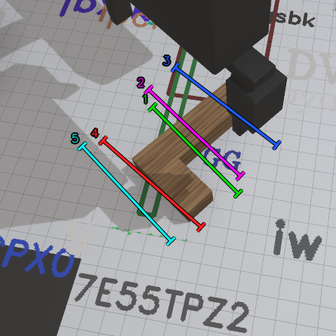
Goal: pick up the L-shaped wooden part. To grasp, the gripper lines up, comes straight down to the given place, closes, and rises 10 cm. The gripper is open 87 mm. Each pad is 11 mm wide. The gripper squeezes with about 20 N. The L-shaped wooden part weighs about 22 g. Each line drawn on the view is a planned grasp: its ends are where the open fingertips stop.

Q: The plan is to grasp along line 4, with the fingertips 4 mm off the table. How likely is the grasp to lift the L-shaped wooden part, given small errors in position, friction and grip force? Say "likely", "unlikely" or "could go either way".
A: likely
